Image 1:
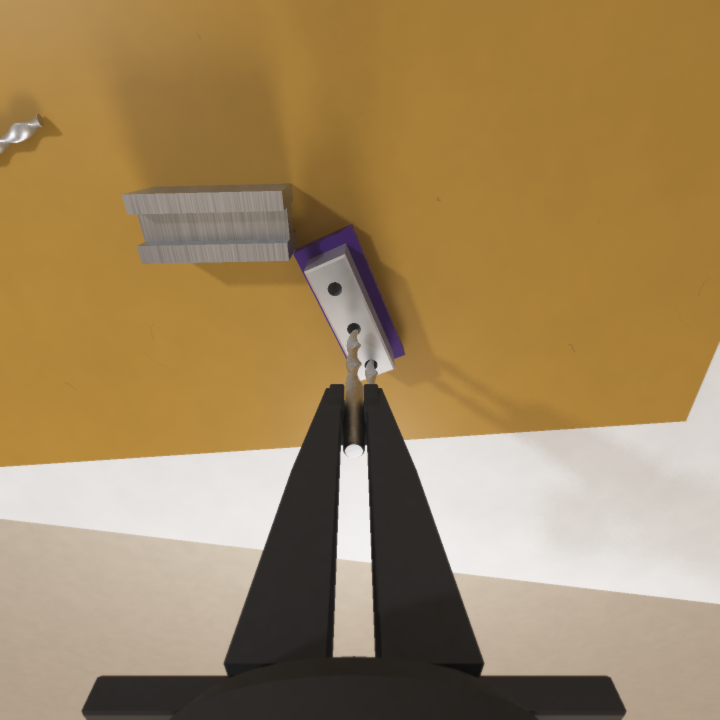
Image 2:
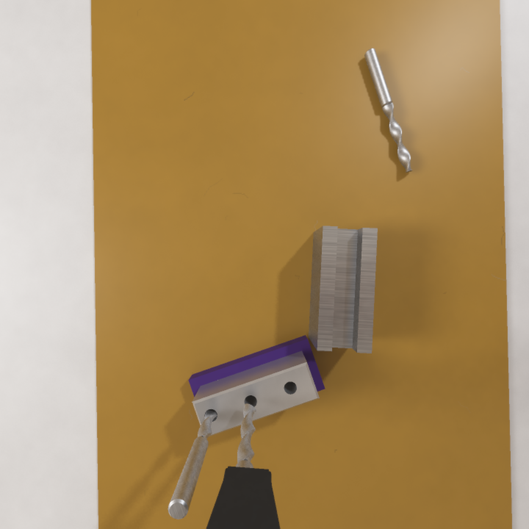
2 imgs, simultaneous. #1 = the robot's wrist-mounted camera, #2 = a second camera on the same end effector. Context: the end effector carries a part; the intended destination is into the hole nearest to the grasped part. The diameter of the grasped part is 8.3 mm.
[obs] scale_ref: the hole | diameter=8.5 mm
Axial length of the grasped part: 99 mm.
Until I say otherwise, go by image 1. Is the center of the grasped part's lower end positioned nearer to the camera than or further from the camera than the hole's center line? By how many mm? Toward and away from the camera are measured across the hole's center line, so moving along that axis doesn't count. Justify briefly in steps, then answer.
Image 1: leading end at [353, 335], hole at [353, 329]
Image 2: leading end at [250, 407], hole at [250, 401]
Let g be the gap along the axis, d the offset away from image 1's camera, and s the offset to the right in image 1
s ≈ 0.0 mm
In image 1 it looks 3.5 mm out along the axis: 0.43 g + 0.9 d = 3.5
In image 2 it looks 0.0 mm across the axis (right is positive): -1.0 d + 0.02 s = 0.0
Solving: g = 8.1 mm, d = 0.0 mm
=> 0.0 mm

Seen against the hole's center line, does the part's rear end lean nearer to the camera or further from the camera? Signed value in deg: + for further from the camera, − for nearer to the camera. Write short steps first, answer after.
If it were straight, the part would be seen about 26° from end-on
It's seen about 26° from end-on
Its rear end leans 26 - 26 = 0°
=> 0
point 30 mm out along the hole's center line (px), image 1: [353, 352]
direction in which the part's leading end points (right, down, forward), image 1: [0.00, -0.50, 0.87]
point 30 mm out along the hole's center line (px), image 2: [248, 427]
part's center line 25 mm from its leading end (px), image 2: [248, 430]
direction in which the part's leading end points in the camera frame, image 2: [0.01, 0.01, 1.00]
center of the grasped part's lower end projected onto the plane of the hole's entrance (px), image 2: [250, 401]
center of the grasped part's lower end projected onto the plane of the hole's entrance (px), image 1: [353, 329]

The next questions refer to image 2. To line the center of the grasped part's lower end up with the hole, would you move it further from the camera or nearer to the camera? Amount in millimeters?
0.0 mm
